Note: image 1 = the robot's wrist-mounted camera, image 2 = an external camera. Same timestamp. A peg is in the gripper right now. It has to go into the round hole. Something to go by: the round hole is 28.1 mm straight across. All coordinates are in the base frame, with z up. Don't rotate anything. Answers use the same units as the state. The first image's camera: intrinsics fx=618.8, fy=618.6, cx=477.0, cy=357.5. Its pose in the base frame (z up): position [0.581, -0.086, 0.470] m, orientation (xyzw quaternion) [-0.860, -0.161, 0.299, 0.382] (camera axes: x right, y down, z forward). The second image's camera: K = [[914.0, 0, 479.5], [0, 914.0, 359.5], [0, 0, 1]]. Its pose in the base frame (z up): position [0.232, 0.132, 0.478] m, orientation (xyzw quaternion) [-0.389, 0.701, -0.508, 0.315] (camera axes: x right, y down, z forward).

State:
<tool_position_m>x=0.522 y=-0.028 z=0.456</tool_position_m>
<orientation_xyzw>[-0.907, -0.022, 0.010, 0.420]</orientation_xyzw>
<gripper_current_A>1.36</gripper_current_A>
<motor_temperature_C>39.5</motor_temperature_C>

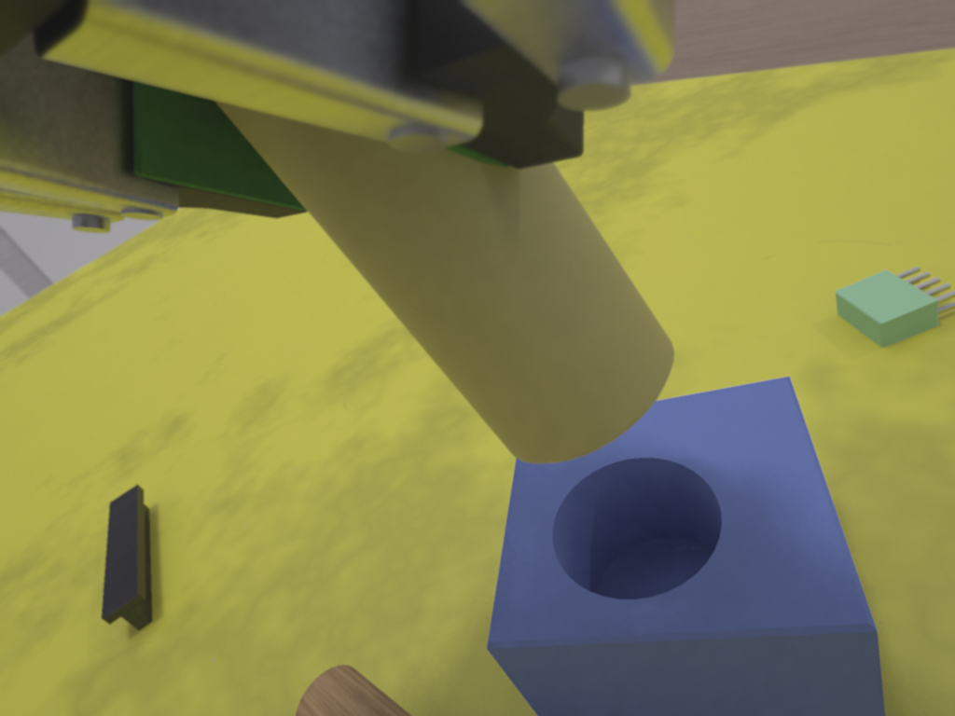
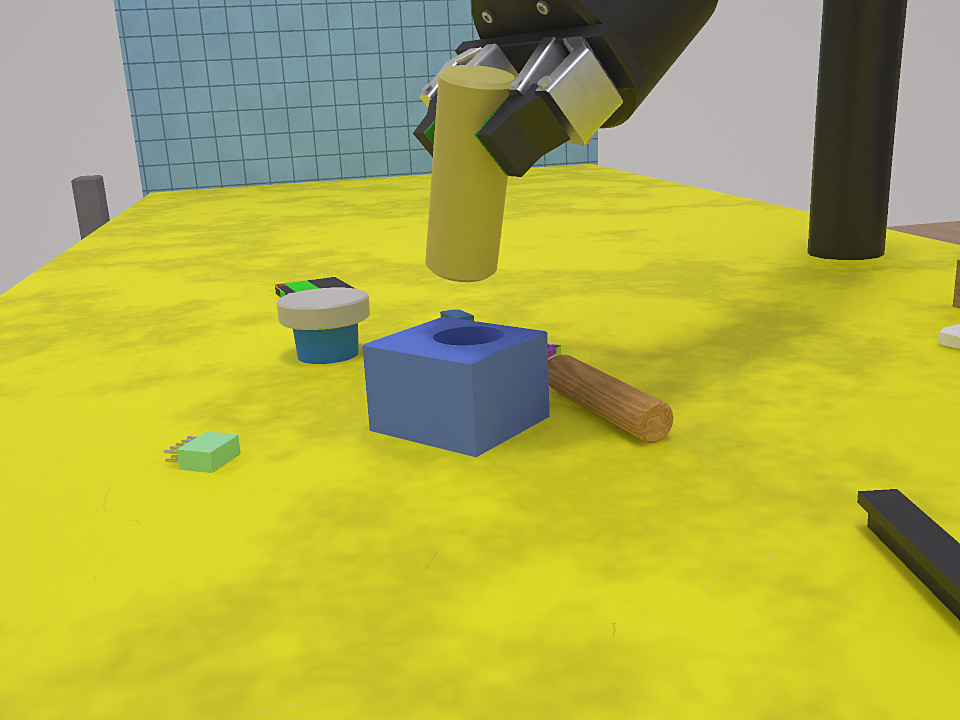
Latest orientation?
[-0.907, -0.022, 0.010, 0.420]
